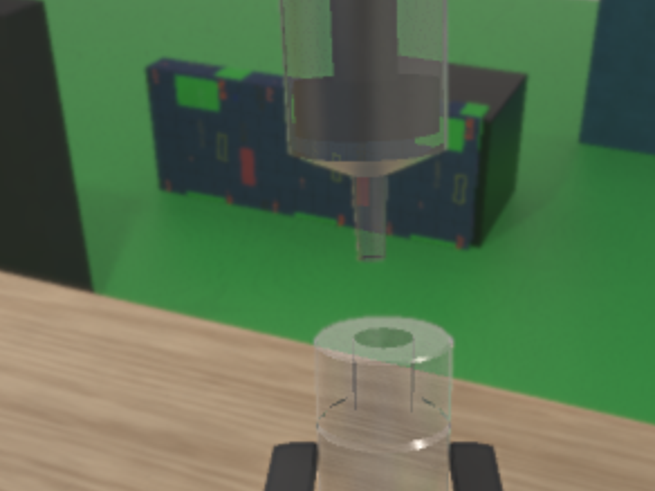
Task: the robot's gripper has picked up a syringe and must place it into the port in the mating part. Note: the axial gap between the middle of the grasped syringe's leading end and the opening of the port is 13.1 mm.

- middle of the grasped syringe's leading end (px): (371, 258)
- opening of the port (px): (383, 337)
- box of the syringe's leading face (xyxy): [358, 255, 385, 262]
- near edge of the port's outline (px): (383, 348)
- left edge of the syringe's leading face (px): (358, 259)
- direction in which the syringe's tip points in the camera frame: [0.03, 0.94, 0.34]
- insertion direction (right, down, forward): [0.00, 0.94, 0.34]
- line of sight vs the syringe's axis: 75°
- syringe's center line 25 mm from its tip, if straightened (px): (370, 47)
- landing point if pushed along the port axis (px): (372, 357)
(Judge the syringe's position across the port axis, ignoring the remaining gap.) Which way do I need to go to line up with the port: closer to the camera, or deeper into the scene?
Deeper into the scene.
